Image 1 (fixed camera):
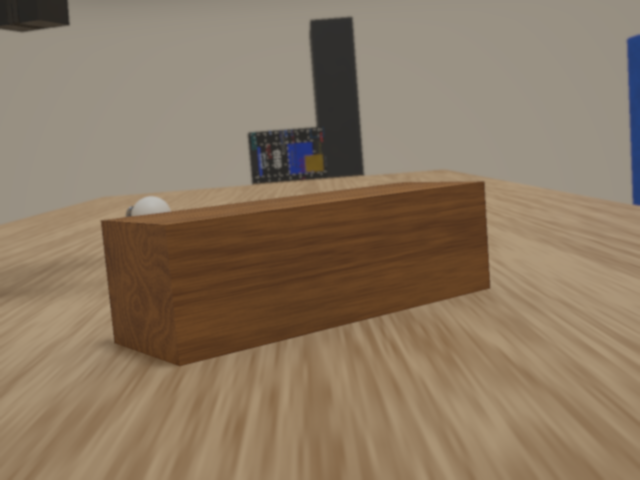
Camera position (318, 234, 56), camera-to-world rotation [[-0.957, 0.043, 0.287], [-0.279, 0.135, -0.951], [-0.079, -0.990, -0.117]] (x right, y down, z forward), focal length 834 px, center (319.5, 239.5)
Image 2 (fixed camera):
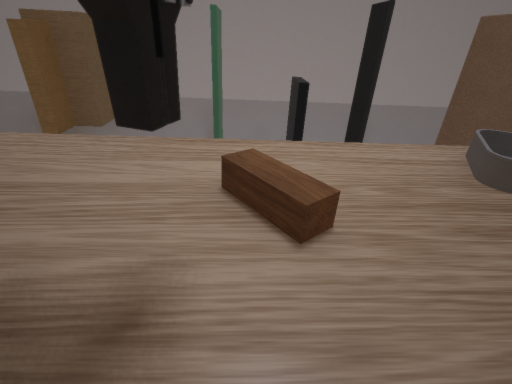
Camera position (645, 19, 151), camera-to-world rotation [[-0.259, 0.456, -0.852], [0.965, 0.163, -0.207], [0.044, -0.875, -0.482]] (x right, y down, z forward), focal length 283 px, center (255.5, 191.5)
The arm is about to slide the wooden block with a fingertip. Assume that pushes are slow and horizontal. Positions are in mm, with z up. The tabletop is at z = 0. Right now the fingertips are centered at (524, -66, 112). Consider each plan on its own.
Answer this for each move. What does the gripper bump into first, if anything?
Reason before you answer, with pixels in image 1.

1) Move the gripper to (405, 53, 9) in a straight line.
Path of the gripper's tip: (30, 26) to (200, 348)
Height above the table: 112 mm to 9 mm
After 142 mm, a finger hits the wooden block at (157, 217).
Answer: The wooden block

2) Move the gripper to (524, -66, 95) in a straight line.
Path of the gripper's tip: (30, 26) to (35, 68)
Height above the table: 112 mm to 95 mm
Nothing is in the way.
Answer: Nothing
